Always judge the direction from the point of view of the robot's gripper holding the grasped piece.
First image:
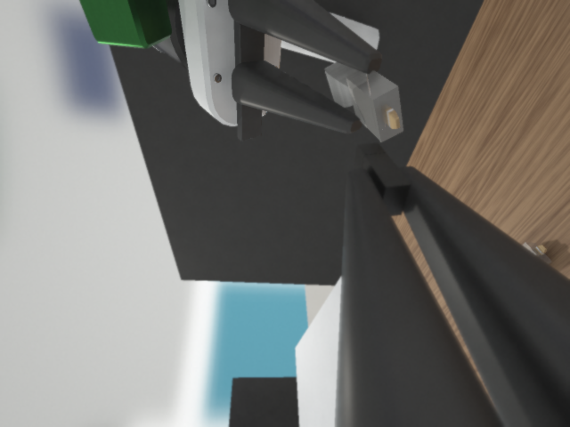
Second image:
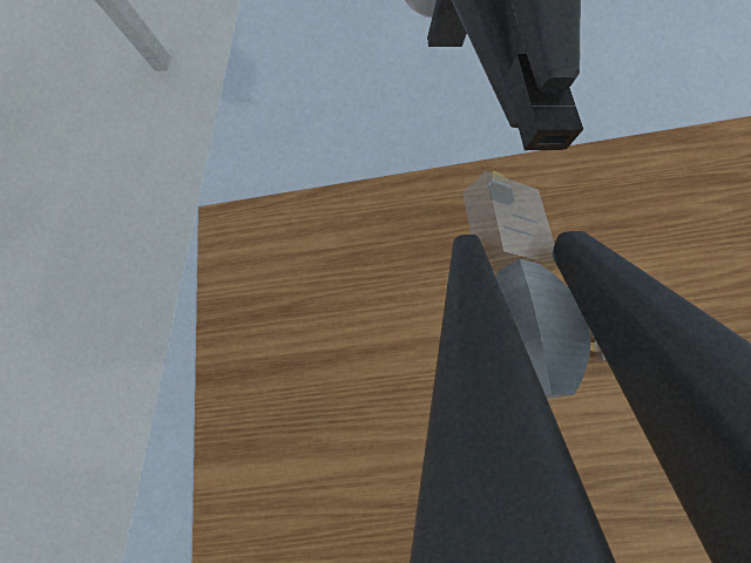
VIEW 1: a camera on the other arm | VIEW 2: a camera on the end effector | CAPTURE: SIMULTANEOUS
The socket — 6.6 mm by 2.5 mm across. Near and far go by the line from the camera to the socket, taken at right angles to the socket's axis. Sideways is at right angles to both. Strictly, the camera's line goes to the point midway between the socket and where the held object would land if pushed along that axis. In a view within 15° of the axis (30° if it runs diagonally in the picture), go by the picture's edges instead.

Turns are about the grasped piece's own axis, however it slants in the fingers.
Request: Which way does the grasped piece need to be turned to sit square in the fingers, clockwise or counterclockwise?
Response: Counterclockwise
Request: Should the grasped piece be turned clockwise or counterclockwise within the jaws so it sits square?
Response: Counterclockwise
